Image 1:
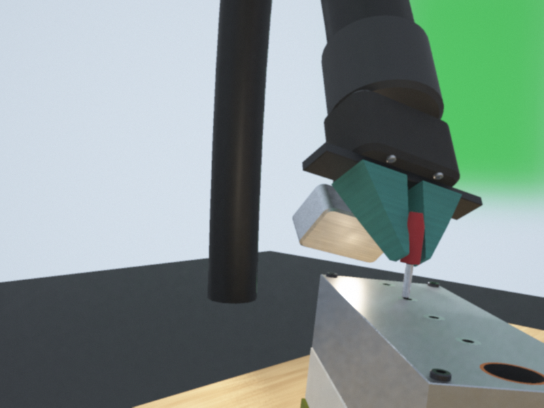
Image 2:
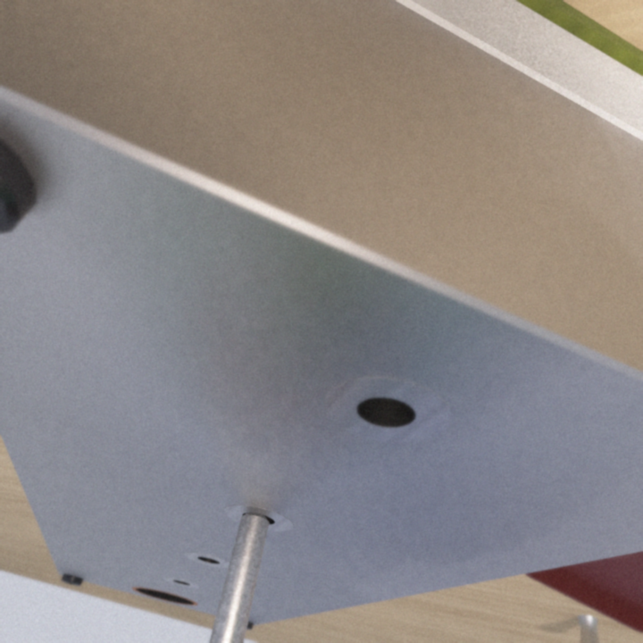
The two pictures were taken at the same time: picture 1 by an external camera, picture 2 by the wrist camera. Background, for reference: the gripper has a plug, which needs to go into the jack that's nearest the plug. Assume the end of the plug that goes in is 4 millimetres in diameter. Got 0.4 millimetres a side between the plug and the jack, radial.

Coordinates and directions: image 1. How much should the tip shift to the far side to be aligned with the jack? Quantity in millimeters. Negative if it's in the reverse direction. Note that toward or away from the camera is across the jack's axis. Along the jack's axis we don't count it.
-1.1

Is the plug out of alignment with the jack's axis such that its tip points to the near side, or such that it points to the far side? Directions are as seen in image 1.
near side

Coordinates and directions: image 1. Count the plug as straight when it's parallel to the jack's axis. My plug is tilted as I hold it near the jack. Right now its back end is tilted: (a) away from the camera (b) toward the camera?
a

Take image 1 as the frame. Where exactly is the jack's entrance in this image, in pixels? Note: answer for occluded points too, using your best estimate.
(407, 299)

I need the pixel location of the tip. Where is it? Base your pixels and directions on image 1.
(405, 297)

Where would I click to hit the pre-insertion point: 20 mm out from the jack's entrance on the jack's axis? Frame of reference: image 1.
(412, 260)

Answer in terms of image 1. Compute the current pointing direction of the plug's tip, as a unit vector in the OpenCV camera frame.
[-0.12, 0.99, 0.02]

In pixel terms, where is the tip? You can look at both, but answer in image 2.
(256, 516)

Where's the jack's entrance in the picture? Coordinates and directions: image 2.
(258, 518)

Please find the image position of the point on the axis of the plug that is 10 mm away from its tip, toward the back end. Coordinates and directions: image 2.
(237, 597)

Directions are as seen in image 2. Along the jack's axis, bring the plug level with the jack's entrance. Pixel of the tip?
(256, 514)

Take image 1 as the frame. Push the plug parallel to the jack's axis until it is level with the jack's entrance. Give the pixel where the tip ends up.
(405, 298)
